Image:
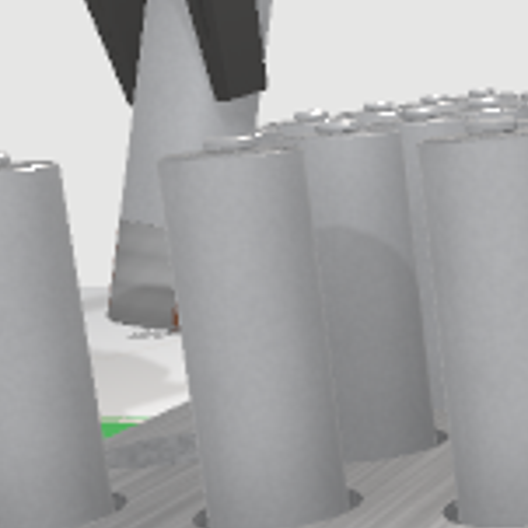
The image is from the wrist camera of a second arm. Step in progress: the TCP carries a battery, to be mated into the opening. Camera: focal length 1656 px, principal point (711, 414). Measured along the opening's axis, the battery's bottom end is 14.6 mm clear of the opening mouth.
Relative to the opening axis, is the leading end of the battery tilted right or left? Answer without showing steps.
left
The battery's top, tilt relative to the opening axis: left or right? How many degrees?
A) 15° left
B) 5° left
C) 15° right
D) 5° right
C
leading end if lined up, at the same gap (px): (150, 332)
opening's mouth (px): (168, 450)
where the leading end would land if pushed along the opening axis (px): (185, 445)
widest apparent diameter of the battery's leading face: 123 px
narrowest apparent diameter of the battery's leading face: 5 px
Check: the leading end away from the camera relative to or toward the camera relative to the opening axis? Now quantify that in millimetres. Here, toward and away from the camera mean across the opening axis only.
away, 1.4 mm
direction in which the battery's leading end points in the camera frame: [-0.14, 0.99, 0.05]
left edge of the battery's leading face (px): (106, 320)
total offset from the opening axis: 2.6 mm
